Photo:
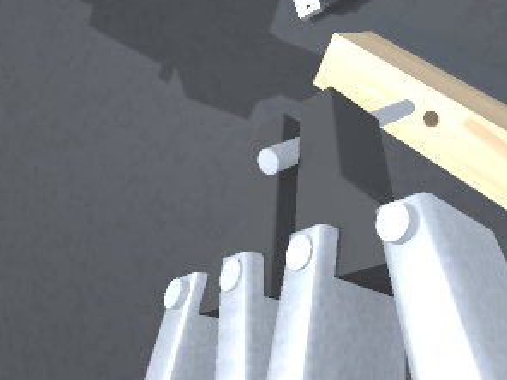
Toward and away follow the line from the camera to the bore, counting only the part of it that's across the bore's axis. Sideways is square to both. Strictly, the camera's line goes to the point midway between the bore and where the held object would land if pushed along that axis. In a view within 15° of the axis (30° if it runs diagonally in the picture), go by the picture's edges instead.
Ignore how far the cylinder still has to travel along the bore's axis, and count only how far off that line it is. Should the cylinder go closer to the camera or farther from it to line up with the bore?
Farther

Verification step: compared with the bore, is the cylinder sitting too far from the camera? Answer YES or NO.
NO

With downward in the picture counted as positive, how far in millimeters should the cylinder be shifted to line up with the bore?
+6.0 mm

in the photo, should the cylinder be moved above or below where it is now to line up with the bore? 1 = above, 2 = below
2

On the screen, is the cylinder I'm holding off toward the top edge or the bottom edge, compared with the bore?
top
